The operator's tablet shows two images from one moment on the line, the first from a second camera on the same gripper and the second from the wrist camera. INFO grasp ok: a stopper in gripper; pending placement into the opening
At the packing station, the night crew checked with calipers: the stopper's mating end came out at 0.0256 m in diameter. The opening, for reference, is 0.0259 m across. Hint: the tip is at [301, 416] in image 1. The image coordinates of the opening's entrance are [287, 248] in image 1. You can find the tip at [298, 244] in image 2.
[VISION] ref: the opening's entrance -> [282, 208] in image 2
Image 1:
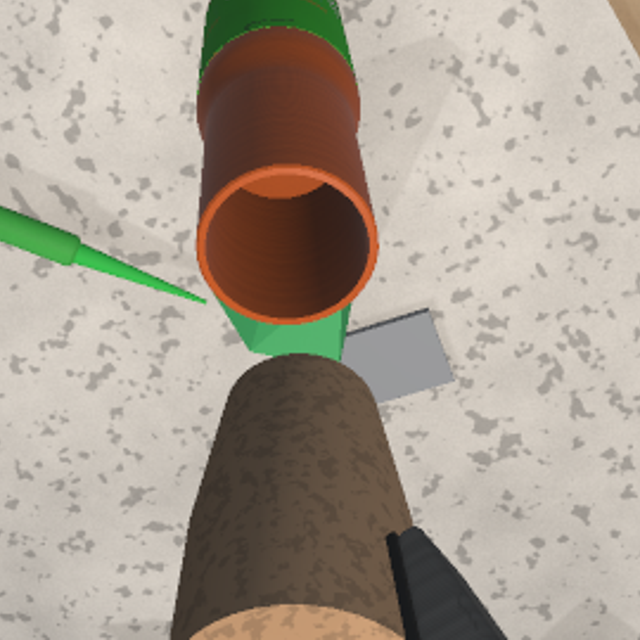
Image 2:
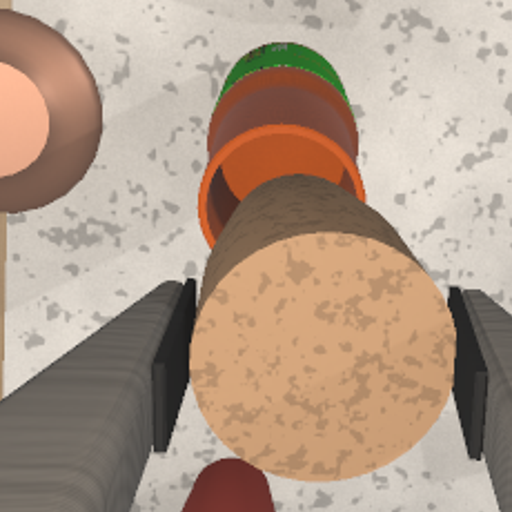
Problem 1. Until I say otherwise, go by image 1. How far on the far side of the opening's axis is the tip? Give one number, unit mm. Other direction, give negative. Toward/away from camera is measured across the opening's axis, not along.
5
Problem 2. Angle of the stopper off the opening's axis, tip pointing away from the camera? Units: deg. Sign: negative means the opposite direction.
-2
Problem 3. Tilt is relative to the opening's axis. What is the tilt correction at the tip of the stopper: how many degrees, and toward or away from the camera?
2° away from the camera
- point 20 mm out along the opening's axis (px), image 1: [291, 319]
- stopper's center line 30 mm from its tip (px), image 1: [301, 605]
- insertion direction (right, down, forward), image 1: [0.03, -0.36, 0.93]
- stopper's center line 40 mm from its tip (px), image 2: [323, 353]
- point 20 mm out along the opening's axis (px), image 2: [282, 241]
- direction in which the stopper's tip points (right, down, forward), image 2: [-0.12, -0.30, 0.95]
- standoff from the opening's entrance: 35 mm
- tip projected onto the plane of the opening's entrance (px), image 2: [295, 185]
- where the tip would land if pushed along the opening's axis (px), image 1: [291, 273]
